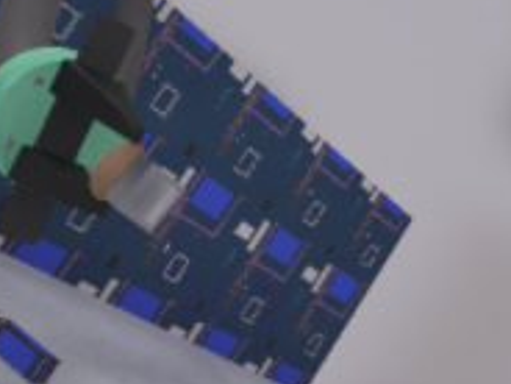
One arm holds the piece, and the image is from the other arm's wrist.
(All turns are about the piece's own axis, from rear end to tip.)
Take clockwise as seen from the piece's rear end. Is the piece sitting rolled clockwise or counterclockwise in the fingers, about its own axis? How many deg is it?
counterclockwise, 16°

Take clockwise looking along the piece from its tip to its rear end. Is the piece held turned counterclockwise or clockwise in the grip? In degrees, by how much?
clockwise, 16°

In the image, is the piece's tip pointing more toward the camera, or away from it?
toward
